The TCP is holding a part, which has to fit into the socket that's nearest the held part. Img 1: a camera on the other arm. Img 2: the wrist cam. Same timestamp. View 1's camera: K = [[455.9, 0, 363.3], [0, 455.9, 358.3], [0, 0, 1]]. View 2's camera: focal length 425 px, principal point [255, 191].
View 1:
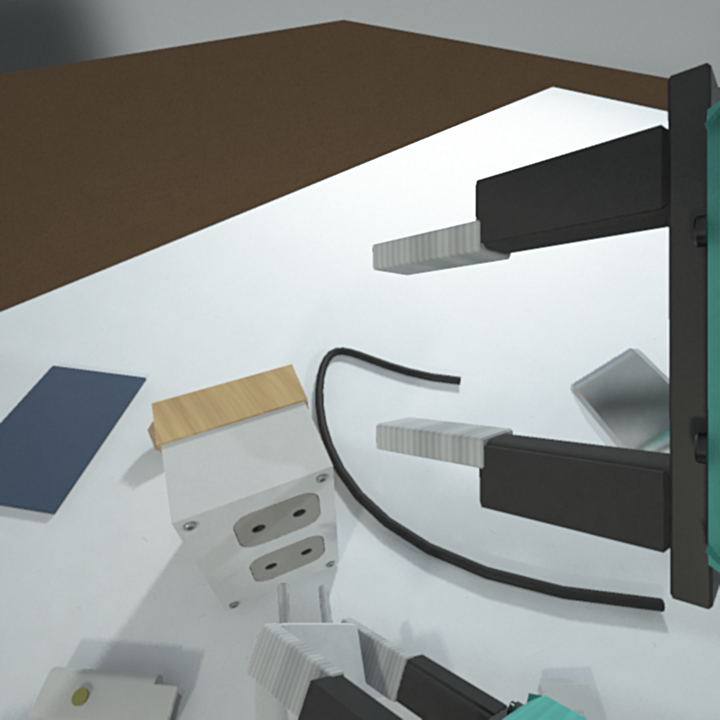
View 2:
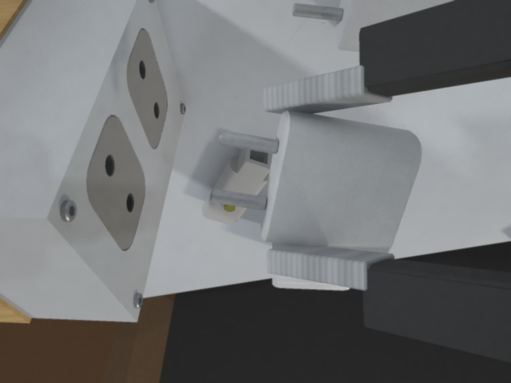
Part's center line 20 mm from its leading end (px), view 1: [307, 638]
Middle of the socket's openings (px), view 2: [120, 185]
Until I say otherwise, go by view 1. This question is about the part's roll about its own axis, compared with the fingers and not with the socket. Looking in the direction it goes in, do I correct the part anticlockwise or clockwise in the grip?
clockwise
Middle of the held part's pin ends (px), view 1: [303, 585]
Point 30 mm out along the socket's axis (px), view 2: [217, 186]
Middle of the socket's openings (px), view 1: [279, 520]
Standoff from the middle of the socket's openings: 28.8 mm
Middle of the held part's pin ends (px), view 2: [215, 167]
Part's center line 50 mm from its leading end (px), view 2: [373, 192]
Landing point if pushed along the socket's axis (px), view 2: [123, 166]
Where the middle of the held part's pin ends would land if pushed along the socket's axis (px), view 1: [284, 525]
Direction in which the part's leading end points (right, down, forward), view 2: [-0.98, -0.15, -0.08]
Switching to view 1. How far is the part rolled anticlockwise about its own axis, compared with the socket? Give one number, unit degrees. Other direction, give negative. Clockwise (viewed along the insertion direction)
-31
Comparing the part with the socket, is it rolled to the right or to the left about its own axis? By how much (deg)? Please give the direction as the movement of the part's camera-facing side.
Right, 31 degrees
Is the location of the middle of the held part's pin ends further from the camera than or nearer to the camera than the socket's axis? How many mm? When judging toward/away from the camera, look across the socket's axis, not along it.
Further, 6.0 mm
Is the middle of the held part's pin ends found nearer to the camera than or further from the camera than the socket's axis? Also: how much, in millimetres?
Further, 6.0 mm
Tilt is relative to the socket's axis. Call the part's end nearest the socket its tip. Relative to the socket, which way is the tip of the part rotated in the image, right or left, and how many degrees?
Right, 13 degrees
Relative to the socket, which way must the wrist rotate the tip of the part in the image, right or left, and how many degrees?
Left, 13 degrees
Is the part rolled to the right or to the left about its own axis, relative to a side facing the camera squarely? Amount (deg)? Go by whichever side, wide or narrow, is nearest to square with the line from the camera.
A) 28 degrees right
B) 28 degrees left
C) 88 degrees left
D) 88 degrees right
A
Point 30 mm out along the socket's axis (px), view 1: [299, 584]
